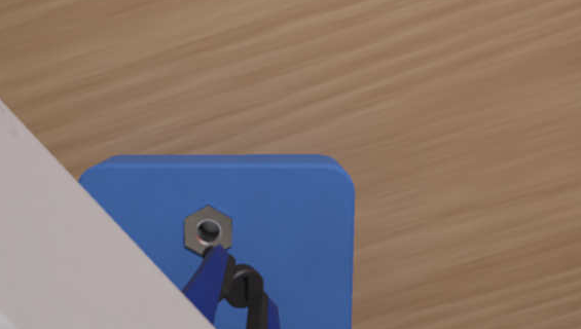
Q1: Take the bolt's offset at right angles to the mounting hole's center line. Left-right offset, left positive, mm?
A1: -2.6 mm
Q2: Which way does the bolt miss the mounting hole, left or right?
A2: right
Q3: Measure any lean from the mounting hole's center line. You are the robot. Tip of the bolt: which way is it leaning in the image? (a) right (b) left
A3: b
